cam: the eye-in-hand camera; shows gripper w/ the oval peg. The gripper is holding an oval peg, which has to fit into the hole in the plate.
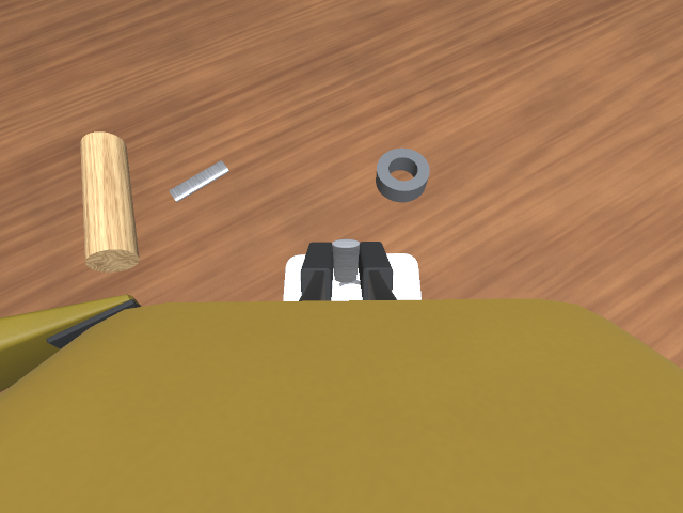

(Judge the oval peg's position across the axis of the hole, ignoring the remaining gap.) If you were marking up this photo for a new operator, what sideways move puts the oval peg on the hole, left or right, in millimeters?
Right, 2.7 mm
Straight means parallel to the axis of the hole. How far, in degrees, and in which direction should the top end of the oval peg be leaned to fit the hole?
1.6° to the left
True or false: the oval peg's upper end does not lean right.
false
